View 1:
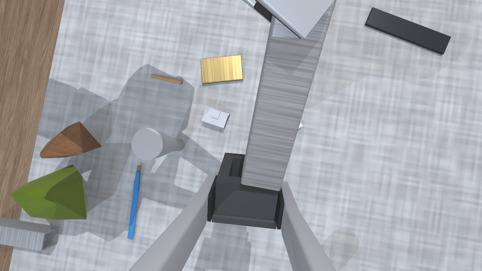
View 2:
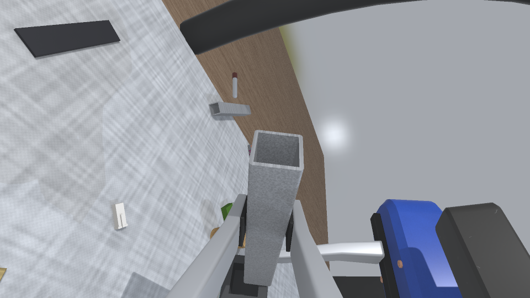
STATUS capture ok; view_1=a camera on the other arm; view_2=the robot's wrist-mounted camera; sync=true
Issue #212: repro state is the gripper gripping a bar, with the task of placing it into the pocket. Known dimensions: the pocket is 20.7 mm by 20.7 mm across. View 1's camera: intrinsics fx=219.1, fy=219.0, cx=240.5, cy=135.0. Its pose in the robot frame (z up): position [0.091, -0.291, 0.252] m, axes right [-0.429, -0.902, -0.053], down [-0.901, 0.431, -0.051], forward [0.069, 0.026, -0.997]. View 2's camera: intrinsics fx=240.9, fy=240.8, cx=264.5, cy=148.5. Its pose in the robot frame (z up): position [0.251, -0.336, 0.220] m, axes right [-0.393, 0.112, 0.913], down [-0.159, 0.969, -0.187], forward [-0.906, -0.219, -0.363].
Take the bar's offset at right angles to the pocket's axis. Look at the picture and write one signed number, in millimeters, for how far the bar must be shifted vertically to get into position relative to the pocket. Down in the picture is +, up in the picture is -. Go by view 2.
+5.7 mm
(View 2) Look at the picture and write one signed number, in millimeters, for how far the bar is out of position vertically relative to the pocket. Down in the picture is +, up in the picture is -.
-5.7 mm
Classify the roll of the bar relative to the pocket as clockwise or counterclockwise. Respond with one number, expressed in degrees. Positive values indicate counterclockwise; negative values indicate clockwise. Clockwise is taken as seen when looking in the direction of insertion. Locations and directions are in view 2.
0
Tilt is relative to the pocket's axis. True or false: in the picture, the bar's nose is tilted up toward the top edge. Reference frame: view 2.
False
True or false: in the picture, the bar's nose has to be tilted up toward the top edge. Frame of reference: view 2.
True
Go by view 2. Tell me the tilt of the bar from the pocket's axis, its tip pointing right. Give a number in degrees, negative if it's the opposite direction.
-2
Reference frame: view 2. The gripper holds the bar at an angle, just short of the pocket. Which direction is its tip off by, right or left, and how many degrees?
Left, 2 degrees
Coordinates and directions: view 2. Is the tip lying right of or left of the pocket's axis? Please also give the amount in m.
right, 0.0098 m
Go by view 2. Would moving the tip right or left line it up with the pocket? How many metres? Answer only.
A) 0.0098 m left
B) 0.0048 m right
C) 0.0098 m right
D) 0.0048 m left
A
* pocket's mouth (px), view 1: (248, 168)
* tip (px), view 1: (260, 176)
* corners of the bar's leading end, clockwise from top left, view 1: (243, 162), (277, 169), (280, 191), (240, 184)
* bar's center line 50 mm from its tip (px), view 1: (283, 82)
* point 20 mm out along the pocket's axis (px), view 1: (251, 136)
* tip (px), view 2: (258, 270)
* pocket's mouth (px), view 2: (245, 279)
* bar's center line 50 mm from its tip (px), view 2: (263, 239)
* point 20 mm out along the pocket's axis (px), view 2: (244, 271)
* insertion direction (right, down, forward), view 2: [-0.04, 0.65, 0.76]
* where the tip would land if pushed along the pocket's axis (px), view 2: (258, 270)
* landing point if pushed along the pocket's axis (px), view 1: (260, 178)
